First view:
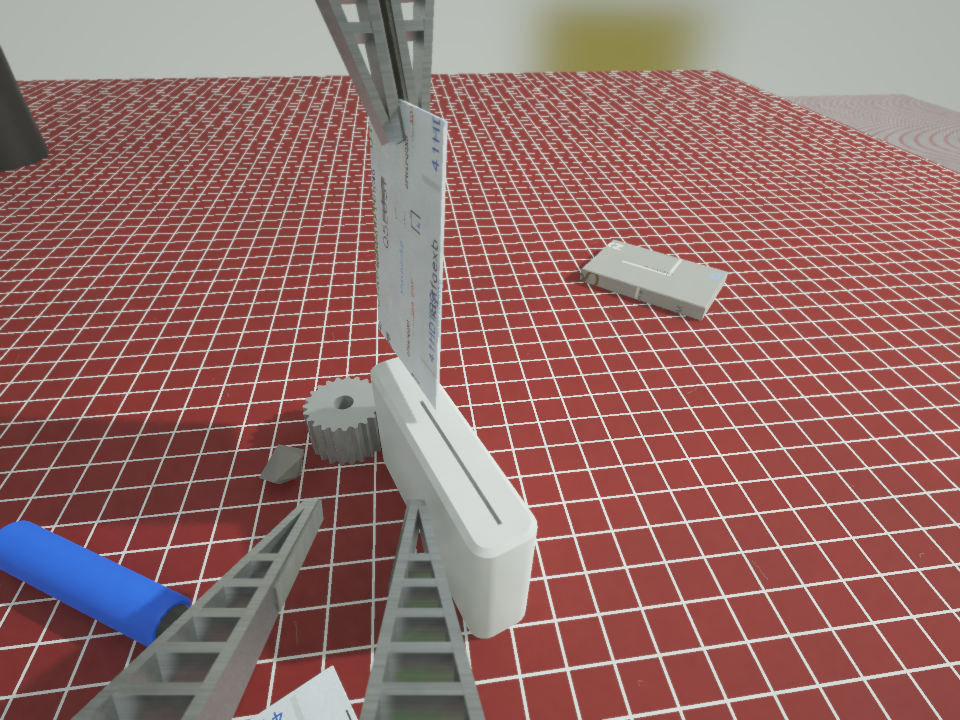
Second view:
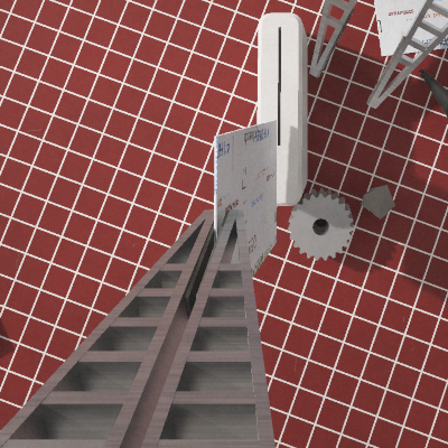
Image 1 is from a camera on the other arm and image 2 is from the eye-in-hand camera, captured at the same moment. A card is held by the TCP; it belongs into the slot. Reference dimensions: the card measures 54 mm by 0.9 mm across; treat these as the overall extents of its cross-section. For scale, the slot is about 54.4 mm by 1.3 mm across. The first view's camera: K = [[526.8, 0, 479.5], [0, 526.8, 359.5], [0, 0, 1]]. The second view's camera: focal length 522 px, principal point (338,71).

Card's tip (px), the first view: (405,365)
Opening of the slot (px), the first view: (455,455)
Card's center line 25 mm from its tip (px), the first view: (404,303)
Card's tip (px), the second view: (275,180)
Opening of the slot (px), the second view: (279,85)
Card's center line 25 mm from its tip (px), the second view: (263,191)
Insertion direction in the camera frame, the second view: [-0.01, 0.08, 1.00]
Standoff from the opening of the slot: 3.9 mm
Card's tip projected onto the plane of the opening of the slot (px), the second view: (276,179)
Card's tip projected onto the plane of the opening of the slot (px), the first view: (406,374)
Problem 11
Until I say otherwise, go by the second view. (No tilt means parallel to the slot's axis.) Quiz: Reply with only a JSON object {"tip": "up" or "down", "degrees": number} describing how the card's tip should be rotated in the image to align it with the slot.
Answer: {"tip": "down", "degrees": 3}
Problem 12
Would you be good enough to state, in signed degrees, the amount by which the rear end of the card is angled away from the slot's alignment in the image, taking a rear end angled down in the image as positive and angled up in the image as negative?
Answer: +3°
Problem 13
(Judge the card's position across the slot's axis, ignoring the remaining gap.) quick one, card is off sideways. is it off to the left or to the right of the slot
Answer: to the left
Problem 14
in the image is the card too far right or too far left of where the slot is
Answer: too far left
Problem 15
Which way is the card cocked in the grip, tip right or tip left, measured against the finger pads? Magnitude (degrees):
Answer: 4° right
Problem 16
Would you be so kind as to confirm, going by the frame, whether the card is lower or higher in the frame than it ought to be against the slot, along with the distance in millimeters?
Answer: Lower, 42.4 mm
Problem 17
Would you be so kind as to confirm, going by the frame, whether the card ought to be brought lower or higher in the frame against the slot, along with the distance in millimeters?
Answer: Higher, 42.4 mm
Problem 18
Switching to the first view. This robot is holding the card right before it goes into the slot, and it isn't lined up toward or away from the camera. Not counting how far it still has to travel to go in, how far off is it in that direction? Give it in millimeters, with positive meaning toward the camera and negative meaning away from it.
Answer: -39.9 mm
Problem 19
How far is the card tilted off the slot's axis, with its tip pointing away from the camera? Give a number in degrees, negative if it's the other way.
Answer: -4
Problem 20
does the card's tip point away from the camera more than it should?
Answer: no
